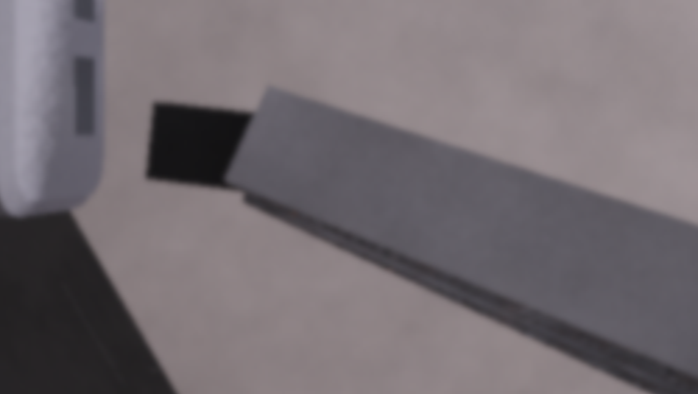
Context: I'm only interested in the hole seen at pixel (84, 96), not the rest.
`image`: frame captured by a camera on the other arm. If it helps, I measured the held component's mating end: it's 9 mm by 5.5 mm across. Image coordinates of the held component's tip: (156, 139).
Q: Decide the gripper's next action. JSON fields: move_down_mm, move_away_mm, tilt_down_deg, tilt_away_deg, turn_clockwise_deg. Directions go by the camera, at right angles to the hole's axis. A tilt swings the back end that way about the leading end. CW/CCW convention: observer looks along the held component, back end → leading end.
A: {"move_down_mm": -5.1, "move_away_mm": 0.2, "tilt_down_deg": -7, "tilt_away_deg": 1, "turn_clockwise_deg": 0}
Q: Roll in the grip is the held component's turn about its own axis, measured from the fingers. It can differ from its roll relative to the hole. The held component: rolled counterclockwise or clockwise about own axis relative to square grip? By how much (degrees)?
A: counterclockwise, 14°
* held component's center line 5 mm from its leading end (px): (197, 144)
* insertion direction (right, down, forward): [-0.98, 0.00, 0.20]
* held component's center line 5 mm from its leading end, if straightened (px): (197, 139)
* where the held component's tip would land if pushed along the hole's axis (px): (84, 139)
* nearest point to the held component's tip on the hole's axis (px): (156, 95)
